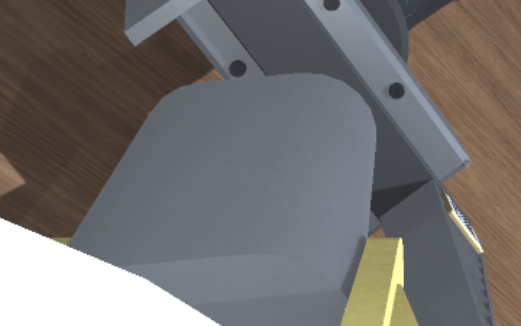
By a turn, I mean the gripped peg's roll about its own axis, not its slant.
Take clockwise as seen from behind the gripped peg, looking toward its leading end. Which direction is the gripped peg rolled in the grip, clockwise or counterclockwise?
counterclockwise
